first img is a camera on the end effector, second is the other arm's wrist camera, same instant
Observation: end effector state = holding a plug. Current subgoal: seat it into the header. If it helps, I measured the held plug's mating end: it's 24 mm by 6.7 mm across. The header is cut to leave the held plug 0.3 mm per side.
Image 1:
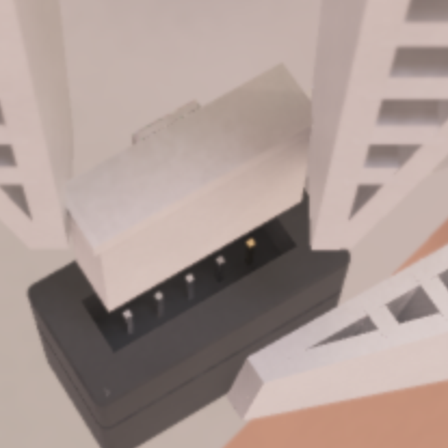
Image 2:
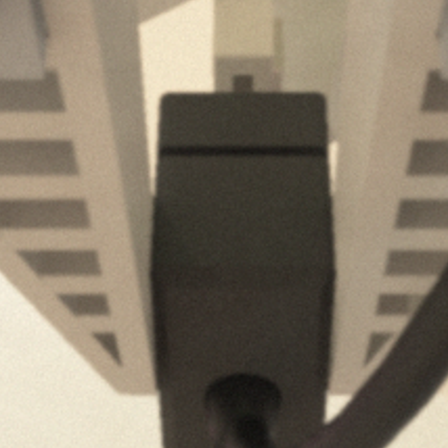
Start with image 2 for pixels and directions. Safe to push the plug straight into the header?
Yes. It's lined up and straight, so slide it straight in.
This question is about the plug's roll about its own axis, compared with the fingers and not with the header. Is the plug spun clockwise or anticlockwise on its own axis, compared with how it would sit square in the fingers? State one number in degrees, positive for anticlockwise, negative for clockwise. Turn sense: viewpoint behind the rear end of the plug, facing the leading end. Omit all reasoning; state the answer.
+32
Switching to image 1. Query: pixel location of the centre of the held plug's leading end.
(189, 232)
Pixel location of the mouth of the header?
(189, 273)
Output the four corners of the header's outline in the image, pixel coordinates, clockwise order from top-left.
(80, 301), (262, 196), (297, 246), (113, 353)
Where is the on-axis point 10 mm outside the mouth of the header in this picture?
(189, 240)
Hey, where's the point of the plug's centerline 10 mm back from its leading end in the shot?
(189, 193)
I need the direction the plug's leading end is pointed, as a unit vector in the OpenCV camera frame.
[0.00, 0.35, 0.94]
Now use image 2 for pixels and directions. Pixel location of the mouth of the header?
(242, 214)
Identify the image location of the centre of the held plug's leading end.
(243, 142)
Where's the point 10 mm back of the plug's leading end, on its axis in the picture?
(243, 87)
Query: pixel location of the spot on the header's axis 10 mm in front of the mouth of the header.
(242, 155)
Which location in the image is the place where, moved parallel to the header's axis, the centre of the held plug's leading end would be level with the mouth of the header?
(243, 214)
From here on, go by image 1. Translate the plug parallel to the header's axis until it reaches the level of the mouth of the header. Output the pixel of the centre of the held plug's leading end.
(189, 273)
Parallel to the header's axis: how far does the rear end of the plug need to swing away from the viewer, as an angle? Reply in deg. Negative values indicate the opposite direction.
0
